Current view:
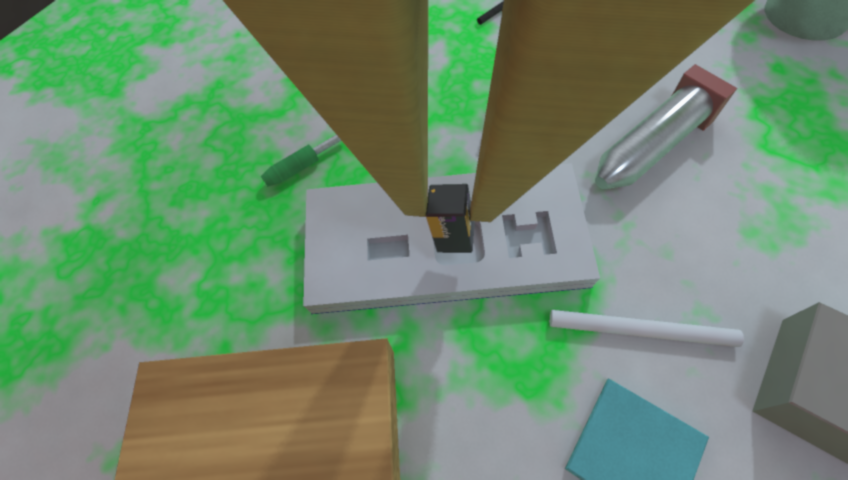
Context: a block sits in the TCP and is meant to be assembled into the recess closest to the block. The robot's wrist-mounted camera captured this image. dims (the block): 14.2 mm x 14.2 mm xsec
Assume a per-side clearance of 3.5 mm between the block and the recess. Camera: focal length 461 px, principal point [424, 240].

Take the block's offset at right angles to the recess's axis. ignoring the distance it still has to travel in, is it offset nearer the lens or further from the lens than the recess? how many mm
nearer the lens, 5.2 mm

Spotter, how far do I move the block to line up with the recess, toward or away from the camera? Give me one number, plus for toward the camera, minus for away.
-5.2 mm

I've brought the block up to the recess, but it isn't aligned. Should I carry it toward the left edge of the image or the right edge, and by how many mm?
The right edge, 1.0 mm

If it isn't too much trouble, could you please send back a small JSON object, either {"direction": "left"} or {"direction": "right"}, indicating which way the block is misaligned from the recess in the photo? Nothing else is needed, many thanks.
{"direction": "left"}

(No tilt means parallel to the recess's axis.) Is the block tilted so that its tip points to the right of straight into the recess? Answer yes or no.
yes

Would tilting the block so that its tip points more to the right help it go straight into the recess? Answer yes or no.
no

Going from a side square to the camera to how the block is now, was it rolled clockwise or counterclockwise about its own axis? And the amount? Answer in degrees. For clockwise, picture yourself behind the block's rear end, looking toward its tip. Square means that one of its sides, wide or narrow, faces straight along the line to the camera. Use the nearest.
Clockwise, 15°

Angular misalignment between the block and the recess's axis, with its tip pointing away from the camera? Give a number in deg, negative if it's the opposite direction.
-8

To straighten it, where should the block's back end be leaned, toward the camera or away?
It should be leaned toward the camera.

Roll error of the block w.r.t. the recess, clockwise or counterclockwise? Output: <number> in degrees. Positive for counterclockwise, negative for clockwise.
-10

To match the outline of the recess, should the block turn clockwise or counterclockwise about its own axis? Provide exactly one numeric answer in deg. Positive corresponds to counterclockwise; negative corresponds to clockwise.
10
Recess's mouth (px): [458, 240]
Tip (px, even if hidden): [455, 238]
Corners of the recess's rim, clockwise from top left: [431, 220], [479, 216], [486, 261], [435, 266]
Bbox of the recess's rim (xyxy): [431, 216, 486, 266]
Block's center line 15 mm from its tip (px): [450, 216]
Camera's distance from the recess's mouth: 19.8 cm
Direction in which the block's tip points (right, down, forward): [0.18, 0.53, 0.83]
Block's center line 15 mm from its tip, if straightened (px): [456, 221]
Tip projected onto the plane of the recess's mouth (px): [455, 251]
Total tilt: 11°
